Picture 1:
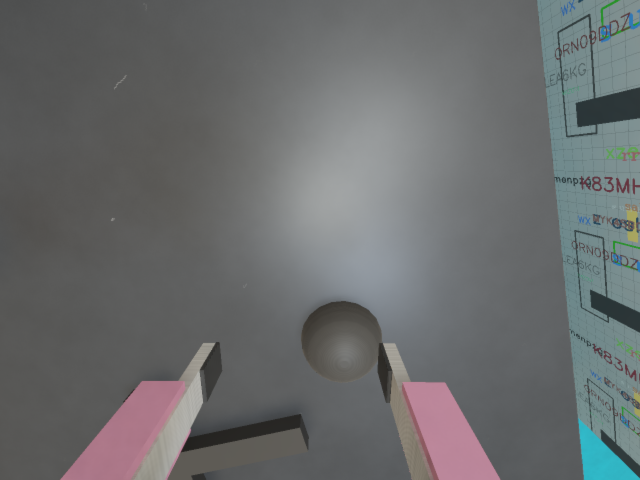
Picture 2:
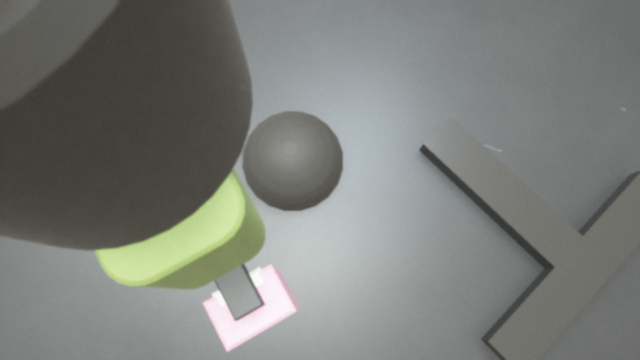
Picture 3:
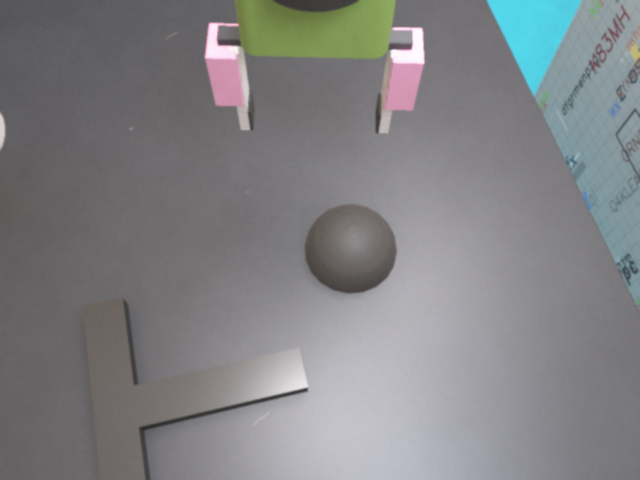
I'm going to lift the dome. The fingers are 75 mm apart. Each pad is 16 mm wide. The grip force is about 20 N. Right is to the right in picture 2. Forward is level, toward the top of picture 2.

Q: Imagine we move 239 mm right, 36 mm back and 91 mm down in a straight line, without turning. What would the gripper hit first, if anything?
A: The T-shaped block
